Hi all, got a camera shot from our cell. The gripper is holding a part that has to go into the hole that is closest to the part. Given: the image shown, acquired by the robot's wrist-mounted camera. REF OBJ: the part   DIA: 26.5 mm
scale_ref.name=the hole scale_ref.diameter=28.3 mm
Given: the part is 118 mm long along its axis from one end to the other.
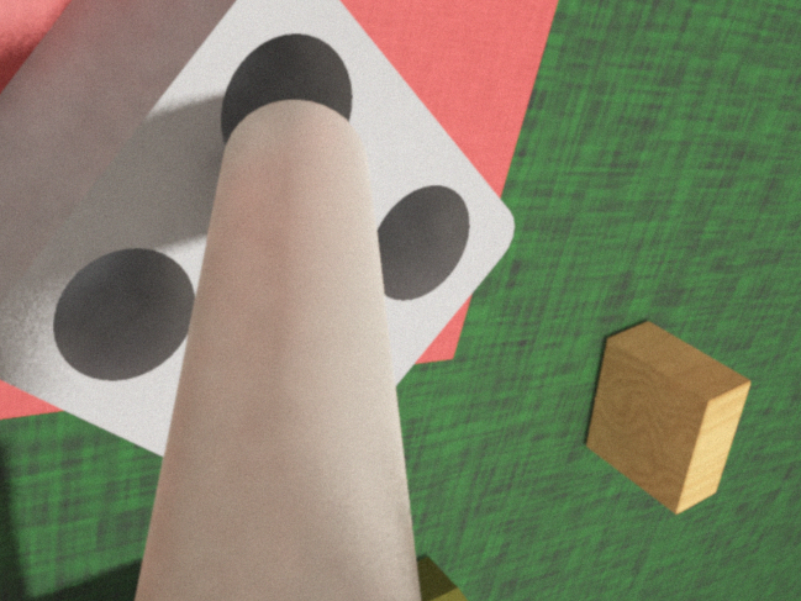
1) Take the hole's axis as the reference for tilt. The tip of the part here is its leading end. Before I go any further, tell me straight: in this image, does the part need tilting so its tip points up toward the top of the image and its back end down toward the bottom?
No
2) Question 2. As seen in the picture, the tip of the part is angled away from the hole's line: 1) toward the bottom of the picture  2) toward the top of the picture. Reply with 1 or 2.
2
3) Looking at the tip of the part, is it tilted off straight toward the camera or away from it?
Away
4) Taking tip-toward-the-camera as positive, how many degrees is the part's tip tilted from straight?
-24 degrees
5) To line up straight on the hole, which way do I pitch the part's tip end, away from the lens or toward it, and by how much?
Toward the lens, 24°
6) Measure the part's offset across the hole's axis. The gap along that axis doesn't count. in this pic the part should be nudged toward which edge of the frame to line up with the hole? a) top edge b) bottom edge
a
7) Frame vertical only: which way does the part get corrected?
Toward the top
